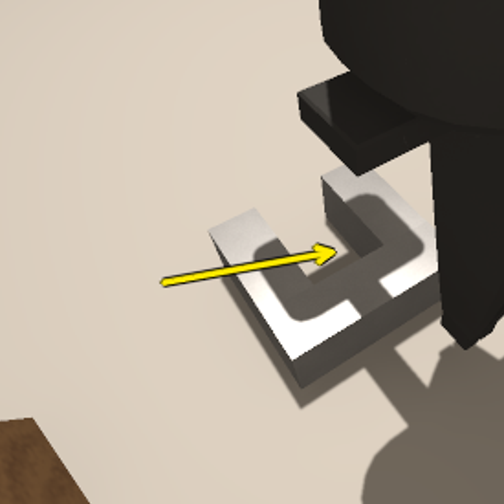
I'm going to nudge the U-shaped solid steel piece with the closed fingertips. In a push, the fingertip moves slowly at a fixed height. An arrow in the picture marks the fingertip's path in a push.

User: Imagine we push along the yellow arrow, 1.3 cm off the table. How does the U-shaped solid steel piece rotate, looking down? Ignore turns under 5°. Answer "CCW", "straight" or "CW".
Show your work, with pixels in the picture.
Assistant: The push goes from (164, 282) to (331, 252).
In the picture, it goes mostly right.
The center of mass is at (339, 270).
The push's line passes above the center of mass.
Pushing right, above the center of mass, turns it clockwise.
Answer: CW
